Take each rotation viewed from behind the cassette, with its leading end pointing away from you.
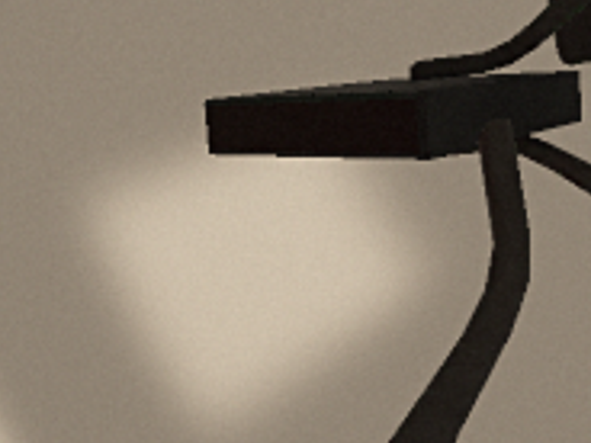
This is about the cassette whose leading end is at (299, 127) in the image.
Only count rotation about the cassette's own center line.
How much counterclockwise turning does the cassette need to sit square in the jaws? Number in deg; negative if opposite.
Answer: -4
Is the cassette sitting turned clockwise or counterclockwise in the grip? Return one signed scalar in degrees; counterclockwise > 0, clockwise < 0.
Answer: 4
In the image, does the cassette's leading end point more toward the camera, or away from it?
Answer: Toward
